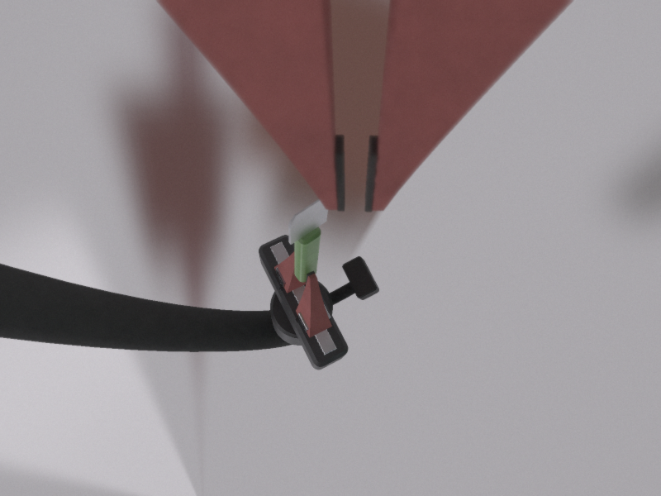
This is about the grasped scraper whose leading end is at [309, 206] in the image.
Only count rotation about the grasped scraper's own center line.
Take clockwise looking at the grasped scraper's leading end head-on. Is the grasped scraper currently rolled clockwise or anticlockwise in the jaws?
Anticlockwise
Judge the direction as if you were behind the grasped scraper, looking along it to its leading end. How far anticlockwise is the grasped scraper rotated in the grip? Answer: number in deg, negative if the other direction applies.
-9
